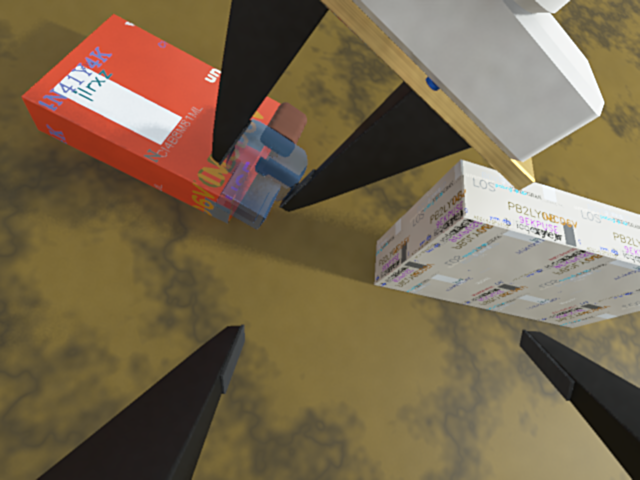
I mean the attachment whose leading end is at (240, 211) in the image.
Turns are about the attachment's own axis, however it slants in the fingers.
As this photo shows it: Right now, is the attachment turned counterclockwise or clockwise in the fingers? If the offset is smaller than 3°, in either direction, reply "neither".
Counterclockwise
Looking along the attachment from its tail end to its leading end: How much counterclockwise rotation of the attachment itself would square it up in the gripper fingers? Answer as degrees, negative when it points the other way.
6
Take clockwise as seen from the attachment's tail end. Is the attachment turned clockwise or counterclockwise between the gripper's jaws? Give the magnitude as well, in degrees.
6° clockwise
